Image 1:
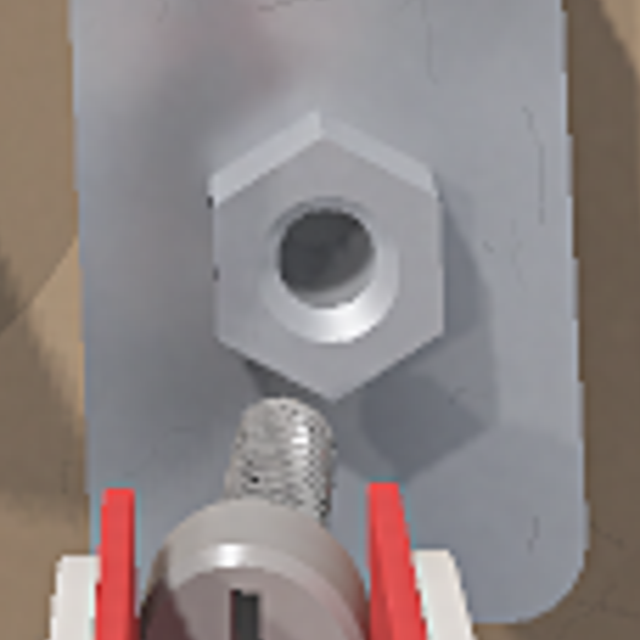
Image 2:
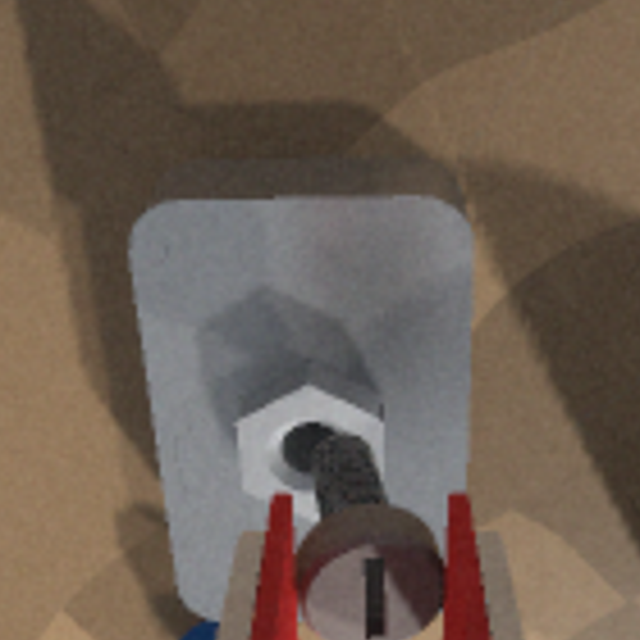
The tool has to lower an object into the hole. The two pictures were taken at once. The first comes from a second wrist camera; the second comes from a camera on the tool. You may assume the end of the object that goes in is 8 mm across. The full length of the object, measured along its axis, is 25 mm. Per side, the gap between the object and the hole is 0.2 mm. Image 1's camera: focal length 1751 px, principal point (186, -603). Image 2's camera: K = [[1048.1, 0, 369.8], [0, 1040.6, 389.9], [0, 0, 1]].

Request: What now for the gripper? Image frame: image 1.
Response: Tilt the object's tail end 9° right, pivoting on its tip. Shift the object 5.4 mm right and 7.1 mm closer to the camera. Then guide it straight in.
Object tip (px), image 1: (285, 446)
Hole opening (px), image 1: (328, 269)
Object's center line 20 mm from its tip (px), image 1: (257, 618)
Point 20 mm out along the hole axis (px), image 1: (351, 396)
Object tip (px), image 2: (342, 459)
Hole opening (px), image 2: (311, 456)
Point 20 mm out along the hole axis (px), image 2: (303, 549)
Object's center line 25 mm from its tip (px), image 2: (374, 596)
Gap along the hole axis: 12.4 mm
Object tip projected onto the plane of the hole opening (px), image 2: (344, 407)
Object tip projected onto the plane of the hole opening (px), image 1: (276, 362)

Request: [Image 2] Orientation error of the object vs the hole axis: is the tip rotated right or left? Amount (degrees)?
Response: Left, 9°

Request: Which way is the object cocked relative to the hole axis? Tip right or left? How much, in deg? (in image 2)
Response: Left, 9°
